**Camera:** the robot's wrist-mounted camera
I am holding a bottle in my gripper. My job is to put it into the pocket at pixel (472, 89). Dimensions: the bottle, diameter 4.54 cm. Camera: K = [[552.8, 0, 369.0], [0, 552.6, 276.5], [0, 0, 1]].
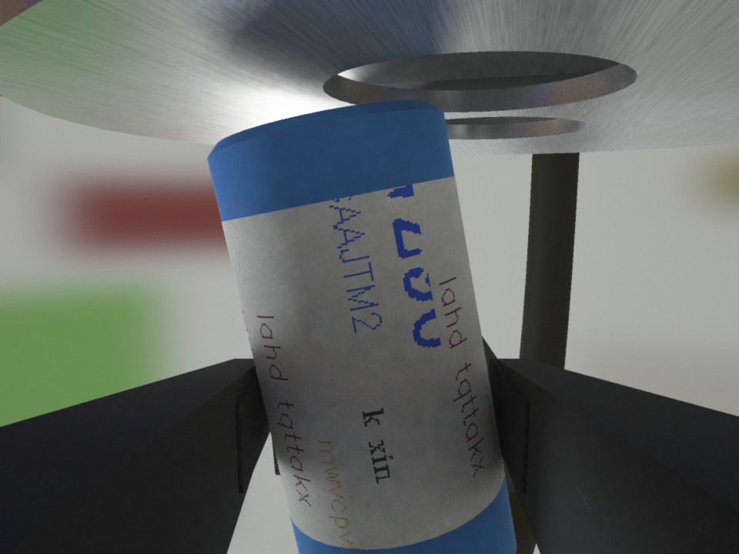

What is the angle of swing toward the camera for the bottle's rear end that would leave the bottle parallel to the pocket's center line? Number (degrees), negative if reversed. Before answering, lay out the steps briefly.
If it were straight, the bottle would be seen about 83° from end-on
It's seen about 83° from end-on
Its rear end leans 83 - 83 = 0°
So: 0
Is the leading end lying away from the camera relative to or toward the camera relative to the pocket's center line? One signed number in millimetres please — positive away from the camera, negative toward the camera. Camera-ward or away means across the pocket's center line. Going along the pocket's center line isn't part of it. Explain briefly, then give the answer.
Leading end at x=324, y=127, pocket at x=472, y=89
Gap along the axis ≈ 6.3 mm
Pushed straight in, it lands at x=324, y=93
Its miss has a component of 2.6 px away from the camera
Scale that way ≈ 1.0 px/mm
Offset = 2.6 / 1.0 = 2.6 mm
So: 2.6
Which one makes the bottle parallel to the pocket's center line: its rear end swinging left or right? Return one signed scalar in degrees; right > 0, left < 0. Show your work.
Leading end at x=324, y=127
50 mm back along its center line: x=374, y=374
If it were straight, that would be at x=327, y=378
The difference has a component of 46.2 px right
At about 4.87 px/mm, that's 46.2 / 4.87 = 9.5 mm
Its rear end leans asin(9.5 / 50) = 11° that way, so its leading end points left
So: -11
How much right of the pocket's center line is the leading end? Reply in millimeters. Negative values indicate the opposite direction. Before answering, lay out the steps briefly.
Leading end at x=324, y=127, pocket at x=472, y=89
Gap along the axis ≈ 6.3 mm
Pushed straight in, it lands at x=324, y=93
Its miss has a component of 147.7 px left
Scale that way ≈ 5.37 px/mm
Offset = 147.7 / 5.37 = 27.5 mm
So: -27.5
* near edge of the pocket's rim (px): x=499, y=51
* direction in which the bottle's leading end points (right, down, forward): [-0.19, -0.97, -0.15]
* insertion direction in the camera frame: [0.00, -0.99, -0.14]
